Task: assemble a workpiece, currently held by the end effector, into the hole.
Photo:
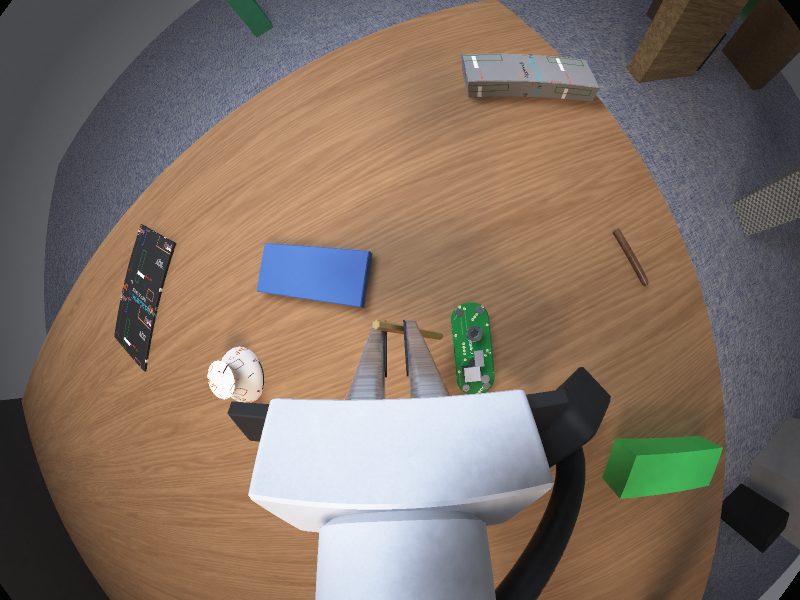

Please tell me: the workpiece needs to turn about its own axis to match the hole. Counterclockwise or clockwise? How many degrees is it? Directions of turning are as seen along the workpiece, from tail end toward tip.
Can't tell exactly from this view: probably between 13° clockwise and 20° counterclockwise. I'd look again from closer, or from another side.
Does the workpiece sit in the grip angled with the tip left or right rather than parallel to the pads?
Right
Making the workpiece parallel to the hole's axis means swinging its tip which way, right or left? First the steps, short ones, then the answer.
Tip at [440, 336]
50 mm back along its center line: [384, 326]
If it were straight, that would be at [434, 343]
The difference has a component of 51.4 px left
At about 2.37 px/mm, that's 51.4 / 2.37 = 21.7 mm
Its tail end leans asin(21.7 / 50) = 26° that way, so its tip points right
Final answer: Left
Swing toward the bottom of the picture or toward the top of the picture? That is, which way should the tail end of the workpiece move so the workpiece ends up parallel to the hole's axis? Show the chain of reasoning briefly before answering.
Tip at [440, 336]
50 mm back along its center line: [384, 326]
If it were straight, that would be at [434, 343]
The difference has a component of 16.0 px toward the top of the picture
At about 2.39 px/mm, that's 16.0 / 2.39 = 6.7 mm
Its tail end leans asin(6.7 / 50) = 8° that way, so its tip points toward the bottom of the picture
Final answer: Down
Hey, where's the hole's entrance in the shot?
[474, 333]
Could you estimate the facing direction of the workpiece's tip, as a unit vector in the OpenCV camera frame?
[0.60, 0.18, 0.78]
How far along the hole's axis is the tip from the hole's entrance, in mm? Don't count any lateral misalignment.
Hard to tell from nearly end-on: probably 0 to 12 mm. A side view would settle it.
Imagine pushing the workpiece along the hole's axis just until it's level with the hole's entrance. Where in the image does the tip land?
[440, 335]
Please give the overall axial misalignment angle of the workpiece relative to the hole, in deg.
27°
